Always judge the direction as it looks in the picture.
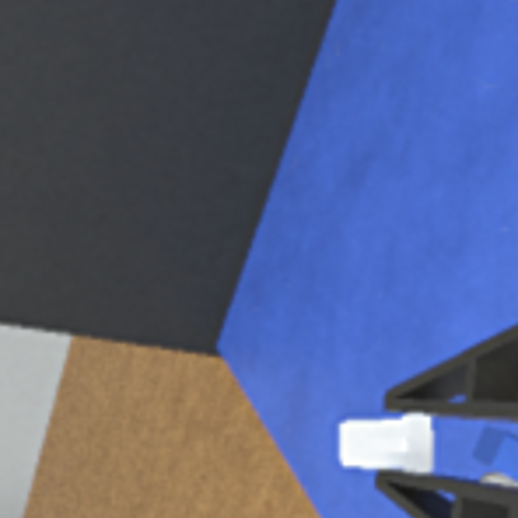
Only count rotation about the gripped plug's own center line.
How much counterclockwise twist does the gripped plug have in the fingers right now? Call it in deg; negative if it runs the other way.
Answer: 7
